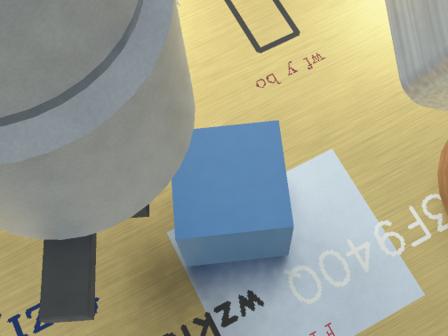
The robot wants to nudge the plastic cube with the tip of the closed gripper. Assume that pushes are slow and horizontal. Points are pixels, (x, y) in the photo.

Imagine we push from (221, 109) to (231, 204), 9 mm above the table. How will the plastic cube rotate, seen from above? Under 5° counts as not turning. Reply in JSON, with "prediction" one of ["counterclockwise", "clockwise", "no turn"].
{"prediction": "no turn"}
